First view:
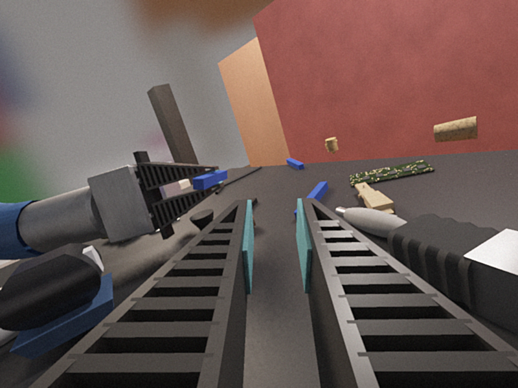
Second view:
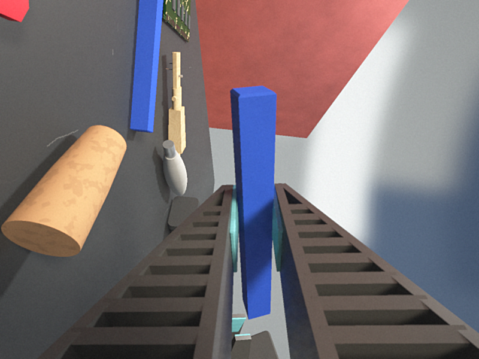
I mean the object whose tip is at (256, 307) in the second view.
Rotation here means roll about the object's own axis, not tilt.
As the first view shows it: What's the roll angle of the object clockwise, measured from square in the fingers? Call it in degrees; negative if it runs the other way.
15

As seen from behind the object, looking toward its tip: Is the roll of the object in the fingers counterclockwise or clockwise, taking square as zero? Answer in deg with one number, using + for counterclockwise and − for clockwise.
15

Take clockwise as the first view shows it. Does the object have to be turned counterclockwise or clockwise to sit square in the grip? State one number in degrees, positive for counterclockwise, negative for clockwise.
15

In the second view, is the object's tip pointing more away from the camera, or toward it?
Away
